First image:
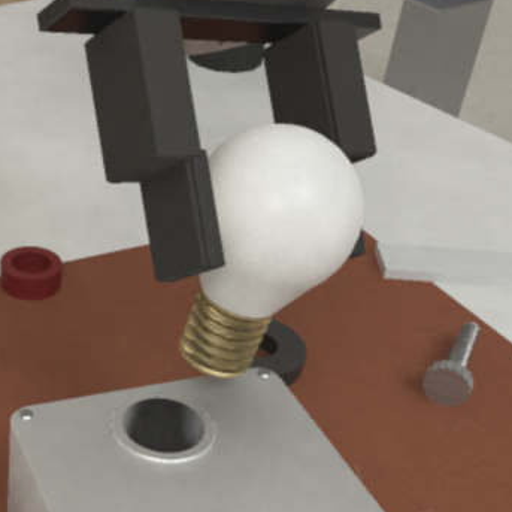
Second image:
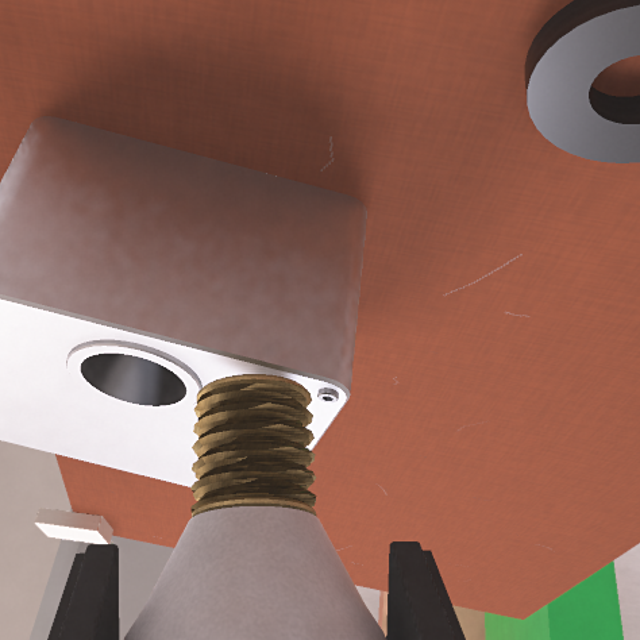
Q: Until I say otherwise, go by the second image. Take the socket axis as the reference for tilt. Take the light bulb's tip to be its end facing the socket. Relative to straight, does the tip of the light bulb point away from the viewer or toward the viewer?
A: toward

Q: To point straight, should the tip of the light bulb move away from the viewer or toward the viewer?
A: away

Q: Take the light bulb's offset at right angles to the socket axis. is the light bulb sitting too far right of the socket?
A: yes

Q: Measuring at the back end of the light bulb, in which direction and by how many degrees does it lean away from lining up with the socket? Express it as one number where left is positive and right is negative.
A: -11°

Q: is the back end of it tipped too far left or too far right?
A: right

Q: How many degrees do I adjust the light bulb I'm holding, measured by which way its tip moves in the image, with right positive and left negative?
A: 11°

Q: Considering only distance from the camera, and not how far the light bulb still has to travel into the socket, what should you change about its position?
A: Move it farther from the camera

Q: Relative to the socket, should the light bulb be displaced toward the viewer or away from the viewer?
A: Away from the viewer

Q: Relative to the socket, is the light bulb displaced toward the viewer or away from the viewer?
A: Toward the viewer
